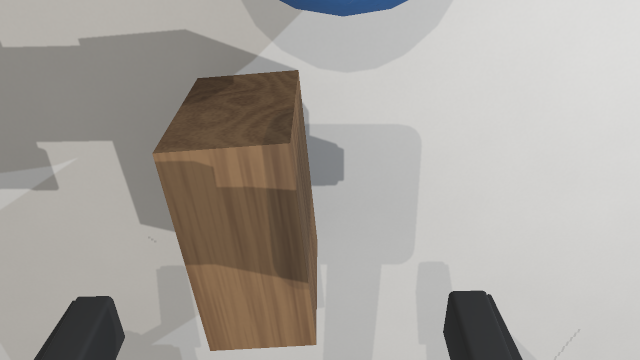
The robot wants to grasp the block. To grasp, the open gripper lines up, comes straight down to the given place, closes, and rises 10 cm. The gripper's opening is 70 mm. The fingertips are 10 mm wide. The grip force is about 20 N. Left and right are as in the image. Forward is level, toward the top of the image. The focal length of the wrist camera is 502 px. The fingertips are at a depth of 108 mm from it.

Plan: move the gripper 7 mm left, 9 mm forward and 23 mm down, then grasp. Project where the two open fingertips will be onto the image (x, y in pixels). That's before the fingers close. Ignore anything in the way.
[117, 220] and [401, 216]

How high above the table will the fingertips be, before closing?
22 mm

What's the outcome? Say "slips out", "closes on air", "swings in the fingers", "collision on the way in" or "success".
success
